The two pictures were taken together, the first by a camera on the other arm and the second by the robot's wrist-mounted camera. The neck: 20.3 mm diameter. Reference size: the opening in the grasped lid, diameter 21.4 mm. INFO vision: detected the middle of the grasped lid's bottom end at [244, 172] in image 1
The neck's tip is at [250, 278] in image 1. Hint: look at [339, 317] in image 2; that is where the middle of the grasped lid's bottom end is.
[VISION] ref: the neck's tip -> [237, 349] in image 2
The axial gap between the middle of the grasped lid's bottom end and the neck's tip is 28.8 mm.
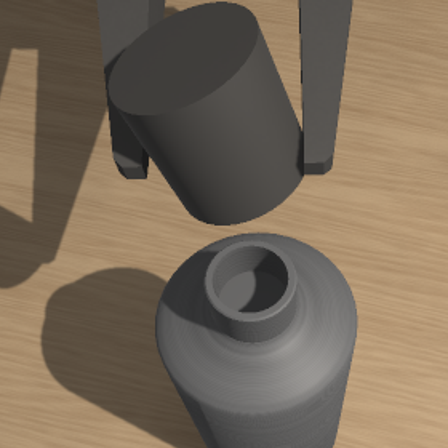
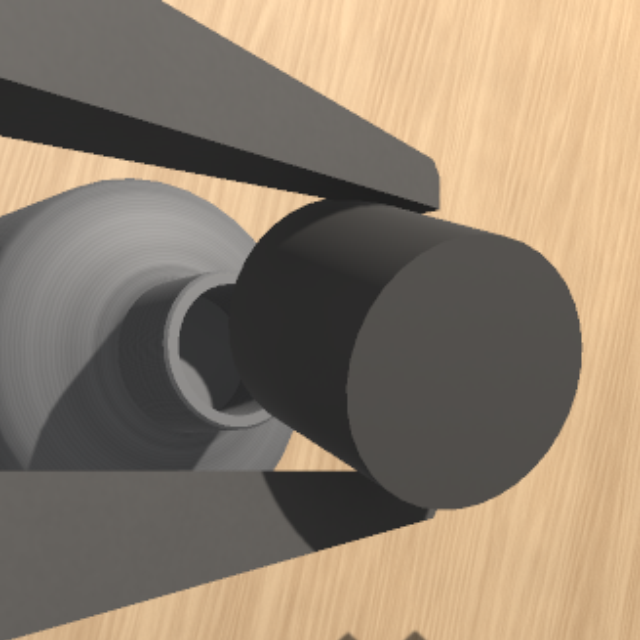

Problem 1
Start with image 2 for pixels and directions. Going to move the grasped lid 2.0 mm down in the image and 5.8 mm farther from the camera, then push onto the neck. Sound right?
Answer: Not yet. Swing the grasped lid's back end 15.9 deg up in the image and 11.8 deg farther from the camera, pivoting on its leading end. Then make that move, and slide it straight on.
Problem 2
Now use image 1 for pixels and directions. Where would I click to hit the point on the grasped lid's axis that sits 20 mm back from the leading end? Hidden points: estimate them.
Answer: [195, 82]
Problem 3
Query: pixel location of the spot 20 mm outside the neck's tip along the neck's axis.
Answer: [243, 227]
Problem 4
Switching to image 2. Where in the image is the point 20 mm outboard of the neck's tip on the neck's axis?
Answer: [333, 337]
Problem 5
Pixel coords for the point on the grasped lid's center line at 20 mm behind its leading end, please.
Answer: [441, 363]
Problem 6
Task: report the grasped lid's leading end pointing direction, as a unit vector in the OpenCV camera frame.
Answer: [-0.56, -0.31, 0.77]
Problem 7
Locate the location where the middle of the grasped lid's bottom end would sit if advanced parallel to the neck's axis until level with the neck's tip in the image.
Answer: [194, 339]
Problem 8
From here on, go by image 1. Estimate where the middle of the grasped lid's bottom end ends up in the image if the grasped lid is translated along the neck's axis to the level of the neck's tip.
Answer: [254, 254]
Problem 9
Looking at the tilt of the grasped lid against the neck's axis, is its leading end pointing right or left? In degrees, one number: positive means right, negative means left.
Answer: 16.8
